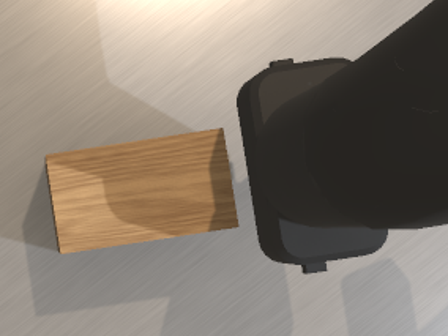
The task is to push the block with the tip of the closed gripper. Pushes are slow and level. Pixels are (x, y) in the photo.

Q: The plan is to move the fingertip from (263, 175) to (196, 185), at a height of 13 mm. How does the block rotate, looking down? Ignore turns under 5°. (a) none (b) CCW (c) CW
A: a
